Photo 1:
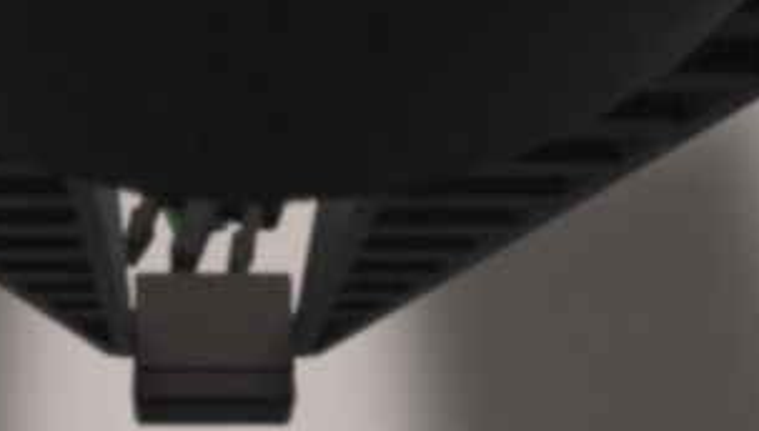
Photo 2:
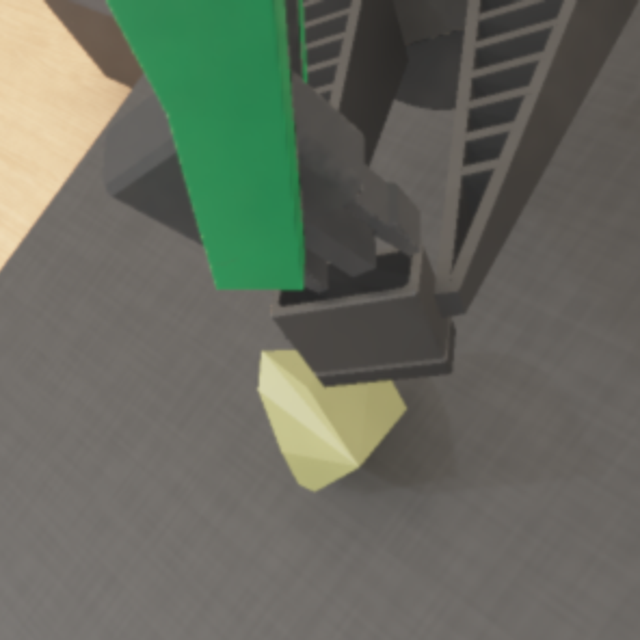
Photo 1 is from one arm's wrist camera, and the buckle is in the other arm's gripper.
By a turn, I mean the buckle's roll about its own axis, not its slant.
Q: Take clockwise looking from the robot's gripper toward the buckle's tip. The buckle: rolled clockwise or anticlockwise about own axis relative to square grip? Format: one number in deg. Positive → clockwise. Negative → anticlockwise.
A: +10.1
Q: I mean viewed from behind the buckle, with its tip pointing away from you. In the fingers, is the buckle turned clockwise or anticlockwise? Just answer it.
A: clockwise
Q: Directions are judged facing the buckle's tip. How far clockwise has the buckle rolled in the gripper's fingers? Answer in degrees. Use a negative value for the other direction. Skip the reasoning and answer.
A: -10.1
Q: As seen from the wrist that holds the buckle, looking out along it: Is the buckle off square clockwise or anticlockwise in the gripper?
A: clockwise
